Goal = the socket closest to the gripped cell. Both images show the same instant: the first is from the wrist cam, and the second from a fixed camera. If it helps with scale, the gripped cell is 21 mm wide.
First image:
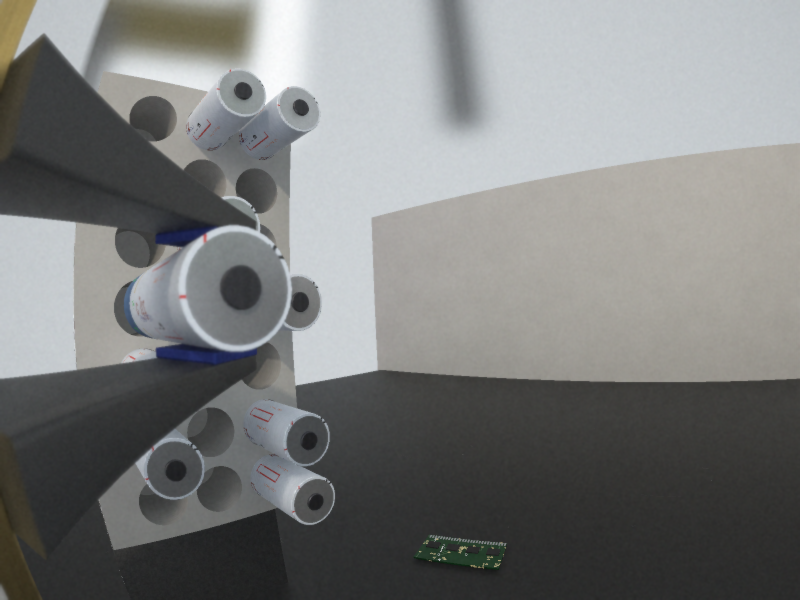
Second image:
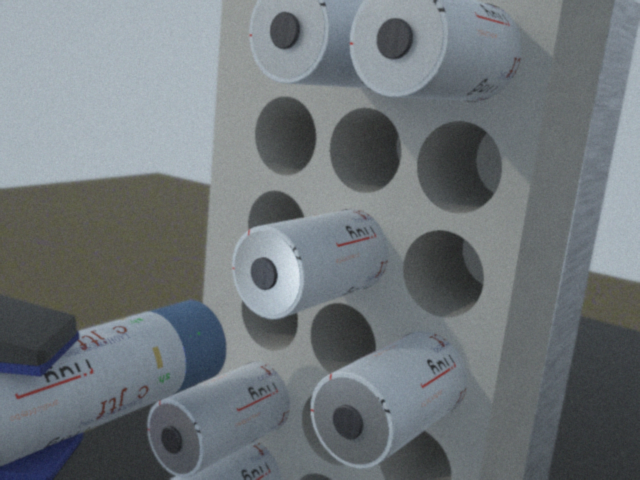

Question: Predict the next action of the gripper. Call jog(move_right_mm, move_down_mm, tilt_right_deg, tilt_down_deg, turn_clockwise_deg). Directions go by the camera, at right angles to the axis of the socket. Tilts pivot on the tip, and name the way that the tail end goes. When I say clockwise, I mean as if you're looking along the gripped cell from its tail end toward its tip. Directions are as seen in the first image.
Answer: jog(-0.1, 0.0, 0, 0, 0)

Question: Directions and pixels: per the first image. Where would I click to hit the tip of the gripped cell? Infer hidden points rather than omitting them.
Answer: [154, 304]

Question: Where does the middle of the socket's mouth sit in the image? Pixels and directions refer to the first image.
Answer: [140, 308]

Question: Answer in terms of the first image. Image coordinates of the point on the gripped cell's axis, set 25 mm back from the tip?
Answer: [173, 301]

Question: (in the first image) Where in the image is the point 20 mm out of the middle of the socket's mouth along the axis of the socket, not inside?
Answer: [149, 306]

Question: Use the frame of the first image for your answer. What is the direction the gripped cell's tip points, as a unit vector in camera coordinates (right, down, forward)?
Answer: [-0.72, 0.05, 0.69]

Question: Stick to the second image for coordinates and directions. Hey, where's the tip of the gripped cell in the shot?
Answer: [197, 339]

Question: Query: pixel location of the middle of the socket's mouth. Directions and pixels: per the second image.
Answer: [269, 314]

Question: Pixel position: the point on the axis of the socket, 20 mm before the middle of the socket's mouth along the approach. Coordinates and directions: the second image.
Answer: [220, 331]

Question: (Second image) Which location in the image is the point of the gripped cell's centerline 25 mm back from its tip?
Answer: [119, 367]

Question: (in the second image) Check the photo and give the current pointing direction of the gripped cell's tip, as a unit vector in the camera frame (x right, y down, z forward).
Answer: [0.59, -0.14, 0.80]

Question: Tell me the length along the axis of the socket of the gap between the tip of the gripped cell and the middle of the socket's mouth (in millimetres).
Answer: 29

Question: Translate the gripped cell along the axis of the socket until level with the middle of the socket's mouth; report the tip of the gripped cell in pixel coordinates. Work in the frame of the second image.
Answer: [269, 315]

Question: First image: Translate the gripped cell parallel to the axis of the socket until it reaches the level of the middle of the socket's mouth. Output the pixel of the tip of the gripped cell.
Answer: [140, 308]
